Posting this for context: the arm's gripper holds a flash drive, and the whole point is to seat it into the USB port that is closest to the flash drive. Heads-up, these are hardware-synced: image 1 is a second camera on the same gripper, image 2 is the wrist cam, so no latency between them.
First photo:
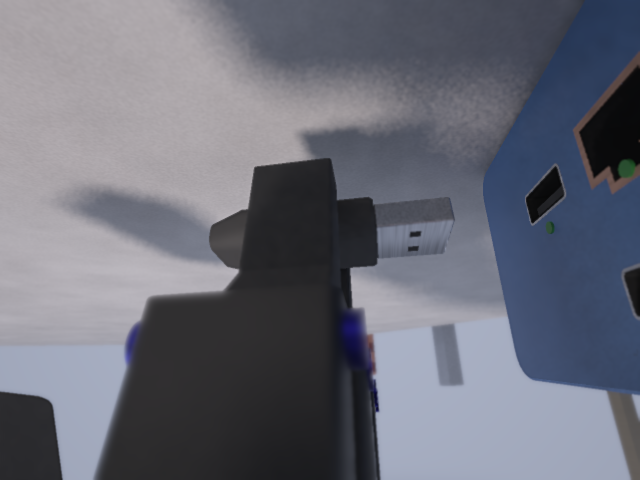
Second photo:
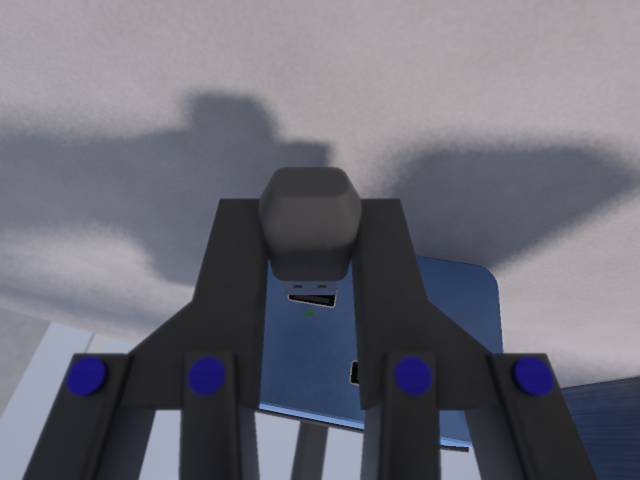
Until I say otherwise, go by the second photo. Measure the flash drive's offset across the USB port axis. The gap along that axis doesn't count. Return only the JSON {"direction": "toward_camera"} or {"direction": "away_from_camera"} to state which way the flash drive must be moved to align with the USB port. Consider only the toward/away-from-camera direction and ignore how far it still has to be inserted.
{"direction": "away_from_camera"}

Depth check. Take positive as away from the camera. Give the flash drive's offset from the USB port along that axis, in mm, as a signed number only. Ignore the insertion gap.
-3.7

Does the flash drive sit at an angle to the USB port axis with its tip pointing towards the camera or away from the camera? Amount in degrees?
0°

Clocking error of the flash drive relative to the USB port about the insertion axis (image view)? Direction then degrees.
CCW 10 deg

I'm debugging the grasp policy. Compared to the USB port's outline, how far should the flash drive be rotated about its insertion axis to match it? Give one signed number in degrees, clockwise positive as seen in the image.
10°
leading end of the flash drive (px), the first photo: [447, 227]
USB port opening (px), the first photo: [543, 197]
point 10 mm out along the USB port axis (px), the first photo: [479, 203]
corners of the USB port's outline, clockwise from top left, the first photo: [556, 164], [565, 195], [532, 224], [525, 198]
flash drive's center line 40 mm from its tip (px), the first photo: [222, 246]
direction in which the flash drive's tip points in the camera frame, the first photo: [0.98, -0.09, -0.16]
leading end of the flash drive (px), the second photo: [309, 286]
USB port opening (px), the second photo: [312, 294]
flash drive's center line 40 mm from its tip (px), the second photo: [309, 182]
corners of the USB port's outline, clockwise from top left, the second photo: [292, 282], [336, 289], [333, 307], [288, 299]
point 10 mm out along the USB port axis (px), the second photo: [312, 280]
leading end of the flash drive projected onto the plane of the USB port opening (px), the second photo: [309, 307]
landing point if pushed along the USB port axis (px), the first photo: [548, 218]
